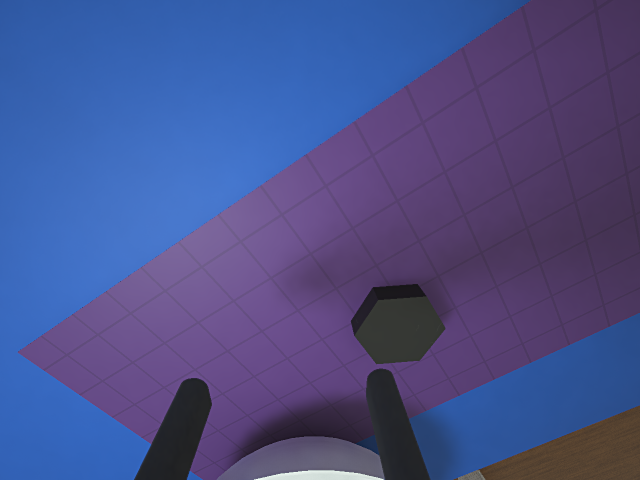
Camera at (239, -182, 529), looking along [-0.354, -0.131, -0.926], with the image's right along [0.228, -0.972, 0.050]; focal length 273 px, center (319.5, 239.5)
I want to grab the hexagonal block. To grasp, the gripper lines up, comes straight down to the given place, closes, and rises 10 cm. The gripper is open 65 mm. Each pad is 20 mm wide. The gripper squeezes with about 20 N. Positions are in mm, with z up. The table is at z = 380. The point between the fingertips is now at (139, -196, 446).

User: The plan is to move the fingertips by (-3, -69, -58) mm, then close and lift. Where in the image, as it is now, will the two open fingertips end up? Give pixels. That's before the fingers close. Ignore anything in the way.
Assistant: (347, 330) and (445, 325)

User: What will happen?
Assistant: It's held firmly, and lifts cleanly.

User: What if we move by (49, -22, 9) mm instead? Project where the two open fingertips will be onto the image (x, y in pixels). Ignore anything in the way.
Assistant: (282, 319) and (473, 311)

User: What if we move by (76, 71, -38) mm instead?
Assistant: (80, 158) and (239, 156)

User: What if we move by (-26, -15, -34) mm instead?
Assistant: (252, 375) and (365, 370)
